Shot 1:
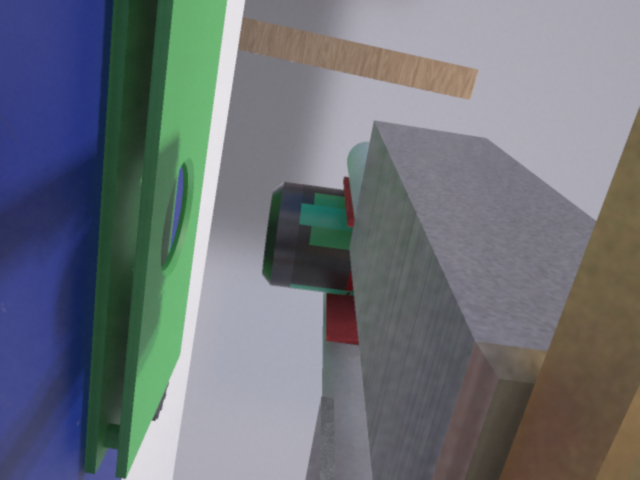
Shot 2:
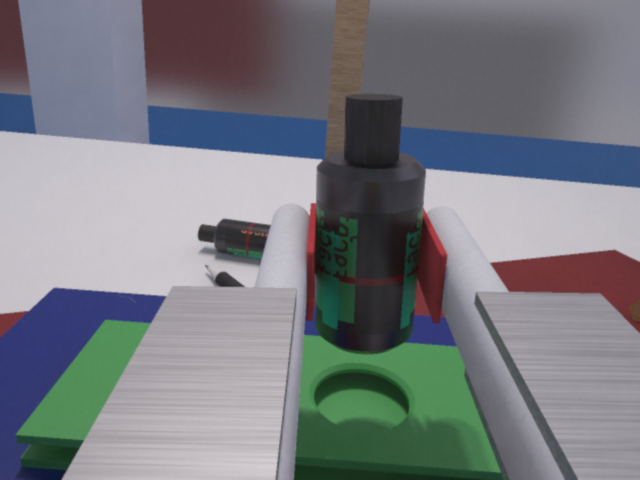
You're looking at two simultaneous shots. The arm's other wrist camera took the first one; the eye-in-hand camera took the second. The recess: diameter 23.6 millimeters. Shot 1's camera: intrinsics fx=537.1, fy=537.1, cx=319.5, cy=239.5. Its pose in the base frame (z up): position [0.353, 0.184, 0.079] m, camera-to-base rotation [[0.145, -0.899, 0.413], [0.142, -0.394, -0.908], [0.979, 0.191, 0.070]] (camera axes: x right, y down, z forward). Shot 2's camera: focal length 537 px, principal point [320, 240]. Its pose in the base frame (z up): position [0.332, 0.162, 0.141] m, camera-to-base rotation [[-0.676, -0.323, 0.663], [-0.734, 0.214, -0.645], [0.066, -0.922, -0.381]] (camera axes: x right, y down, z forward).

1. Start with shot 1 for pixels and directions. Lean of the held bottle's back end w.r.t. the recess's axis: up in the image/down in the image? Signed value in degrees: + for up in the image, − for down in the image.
+3

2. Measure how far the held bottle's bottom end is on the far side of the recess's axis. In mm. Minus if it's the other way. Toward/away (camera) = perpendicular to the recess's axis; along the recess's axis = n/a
-3

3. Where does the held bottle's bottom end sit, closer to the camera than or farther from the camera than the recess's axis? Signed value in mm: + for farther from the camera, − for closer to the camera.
-3

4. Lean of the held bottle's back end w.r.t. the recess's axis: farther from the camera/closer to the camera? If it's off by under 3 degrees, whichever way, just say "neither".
neither

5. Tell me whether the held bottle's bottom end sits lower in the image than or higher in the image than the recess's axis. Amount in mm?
higher, 1 mm

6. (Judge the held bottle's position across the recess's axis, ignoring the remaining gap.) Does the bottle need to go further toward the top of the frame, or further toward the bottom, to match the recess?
Further toward the bottom
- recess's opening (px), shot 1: [178, 217]
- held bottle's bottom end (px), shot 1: [267, 232]
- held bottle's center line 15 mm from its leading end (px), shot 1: [338, 241]
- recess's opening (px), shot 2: [362, 394]
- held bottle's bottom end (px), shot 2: [363, 332]
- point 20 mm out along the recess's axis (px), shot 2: [370, 323]
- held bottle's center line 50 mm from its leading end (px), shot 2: [373, 107]
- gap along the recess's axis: 19 mm
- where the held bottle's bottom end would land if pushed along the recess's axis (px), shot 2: [355, 400]
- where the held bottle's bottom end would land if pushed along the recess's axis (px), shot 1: [176, 214]

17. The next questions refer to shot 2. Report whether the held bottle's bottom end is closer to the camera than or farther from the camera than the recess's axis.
closer

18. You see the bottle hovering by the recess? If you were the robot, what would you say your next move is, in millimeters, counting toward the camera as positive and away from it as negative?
-3 mm
